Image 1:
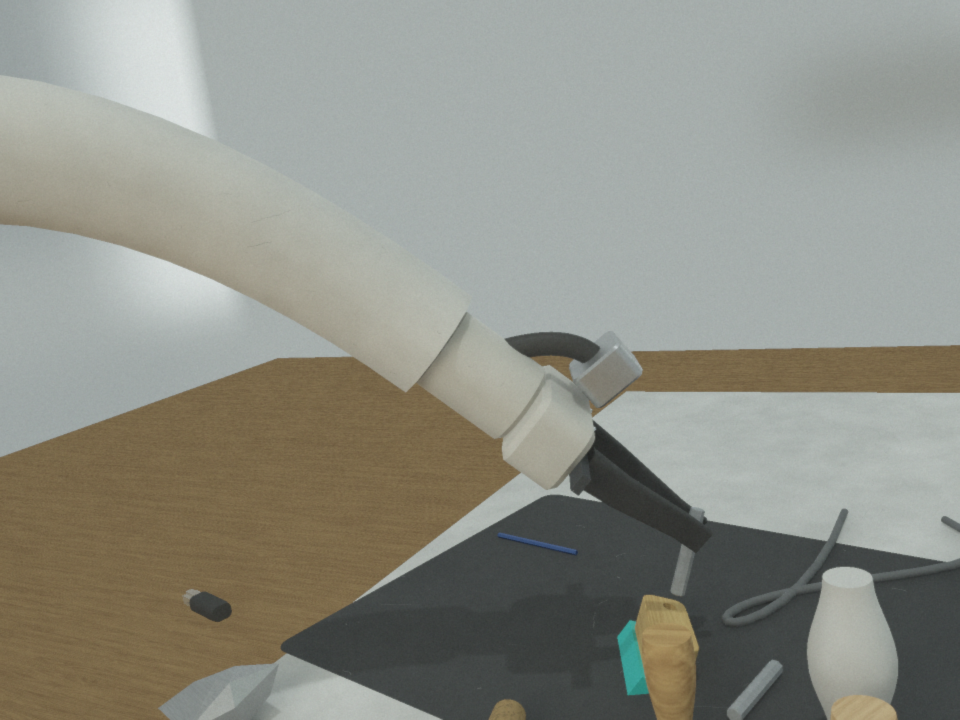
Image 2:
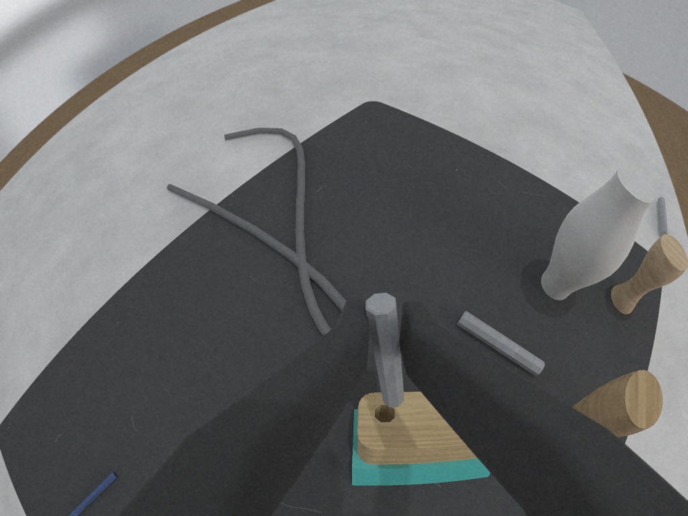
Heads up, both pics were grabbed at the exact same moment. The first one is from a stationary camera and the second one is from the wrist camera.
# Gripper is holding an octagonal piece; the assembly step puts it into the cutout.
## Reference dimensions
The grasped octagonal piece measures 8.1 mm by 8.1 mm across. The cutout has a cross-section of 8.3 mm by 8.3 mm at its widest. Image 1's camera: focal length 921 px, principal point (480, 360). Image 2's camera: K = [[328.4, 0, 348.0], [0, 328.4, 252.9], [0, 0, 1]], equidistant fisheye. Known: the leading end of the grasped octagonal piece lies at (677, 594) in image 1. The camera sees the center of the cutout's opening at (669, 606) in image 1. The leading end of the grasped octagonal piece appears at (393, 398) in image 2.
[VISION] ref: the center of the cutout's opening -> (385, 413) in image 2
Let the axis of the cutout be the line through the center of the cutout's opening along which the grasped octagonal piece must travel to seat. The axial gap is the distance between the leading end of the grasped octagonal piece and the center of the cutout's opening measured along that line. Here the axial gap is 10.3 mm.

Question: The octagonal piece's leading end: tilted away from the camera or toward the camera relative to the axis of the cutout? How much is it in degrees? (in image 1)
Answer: toward, 8°

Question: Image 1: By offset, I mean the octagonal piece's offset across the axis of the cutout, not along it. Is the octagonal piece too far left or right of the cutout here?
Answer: right

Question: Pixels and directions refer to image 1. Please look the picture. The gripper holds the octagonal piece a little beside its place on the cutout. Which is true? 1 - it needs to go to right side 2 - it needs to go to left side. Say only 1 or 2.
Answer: 2

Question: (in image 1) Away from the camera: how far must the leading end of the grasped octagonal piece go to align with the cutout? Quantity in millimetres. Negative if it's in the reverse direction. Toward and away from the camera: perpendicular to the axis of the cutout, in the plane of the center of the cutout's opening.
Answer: 2.2

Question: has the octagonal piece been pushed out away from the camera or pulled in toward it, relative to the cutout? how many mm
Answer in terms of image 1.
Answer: pulled in toward the camera, 2.2 mm
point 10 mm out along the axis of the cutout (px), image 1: (674, 591)
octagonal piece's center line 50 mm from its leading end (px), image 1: (696, 514)
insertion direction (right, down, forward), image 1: [-0.21, 0.95, 0.22]
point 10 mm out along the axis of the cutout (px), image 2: (386, 402)
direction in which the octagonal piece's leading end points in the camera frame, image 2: [0.17, 0.80, 0.58]
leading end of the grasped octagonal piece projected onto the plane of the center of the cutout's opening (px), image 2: (391, 410)
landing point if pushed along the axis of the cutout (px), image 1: (672, 609)
